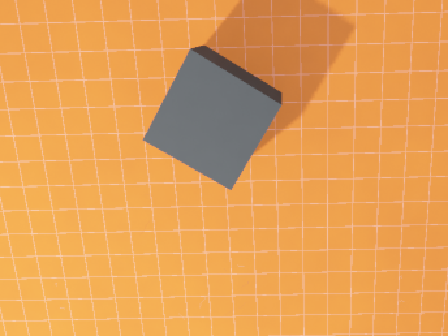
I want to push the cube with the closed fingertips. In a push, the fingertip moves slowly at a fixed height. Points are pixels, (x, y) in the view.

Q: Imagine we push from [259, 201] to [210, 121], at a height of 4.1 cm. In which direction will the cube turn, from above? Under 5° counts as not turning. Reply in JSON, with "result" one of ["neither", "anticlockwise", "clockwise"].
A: {"result": "clockwise"}
